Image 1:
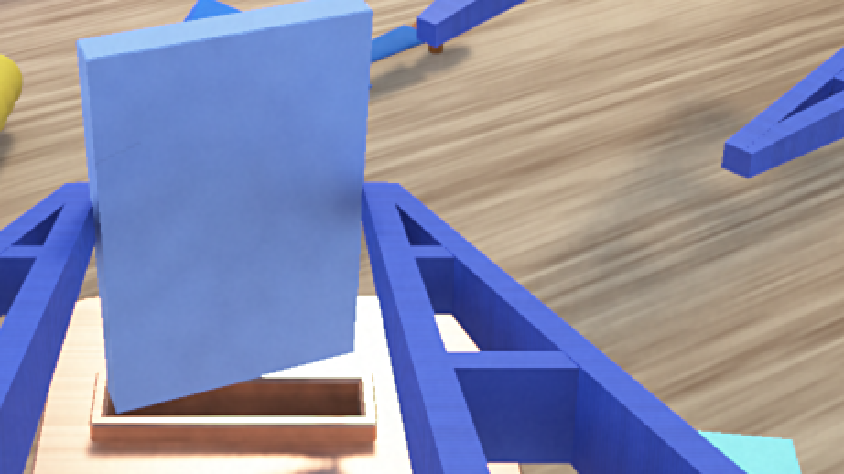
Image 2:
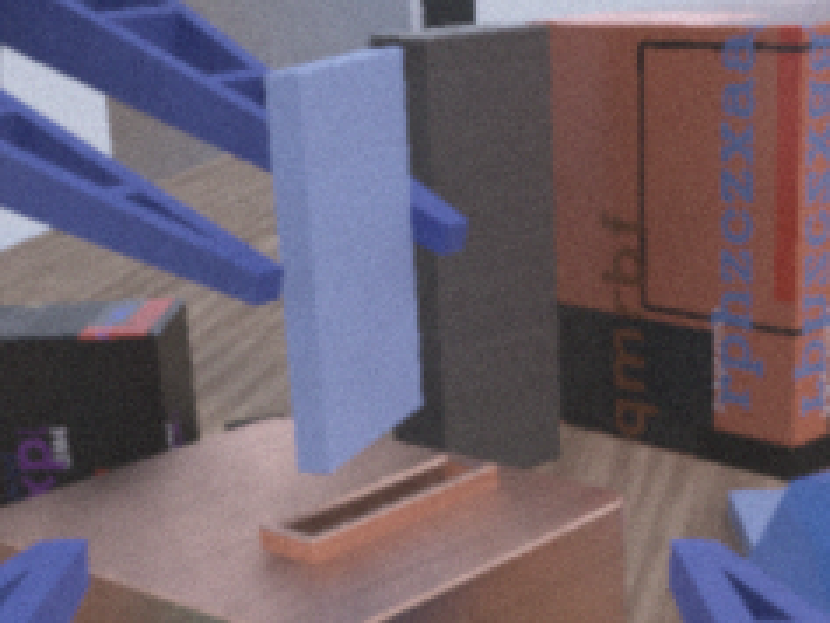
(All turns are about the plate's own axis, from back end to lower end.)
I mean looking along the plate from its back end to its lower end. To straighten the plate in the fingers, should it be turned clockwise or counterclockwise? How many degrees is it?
Clockwise, 20°
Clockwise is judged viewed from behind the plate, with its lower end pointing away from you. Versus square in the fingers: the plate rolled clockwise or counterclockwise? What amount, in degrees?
Counterclockwise, 20°
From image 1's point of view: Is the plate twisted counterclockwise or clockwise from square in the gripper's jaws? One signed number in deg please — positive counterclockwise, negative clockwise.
20
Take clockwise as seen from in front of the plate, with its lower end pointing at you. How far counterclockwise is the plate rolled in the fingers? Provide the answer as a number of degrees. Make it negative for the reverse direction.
-20
